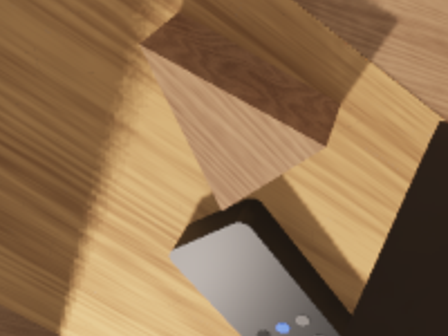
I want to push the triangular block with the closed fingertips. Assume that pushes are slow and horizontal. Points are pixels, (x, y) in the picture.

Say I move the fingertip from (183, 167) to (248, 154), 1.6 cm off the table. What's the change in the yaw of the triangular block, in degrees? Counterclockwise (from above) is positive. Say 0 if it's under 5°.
31
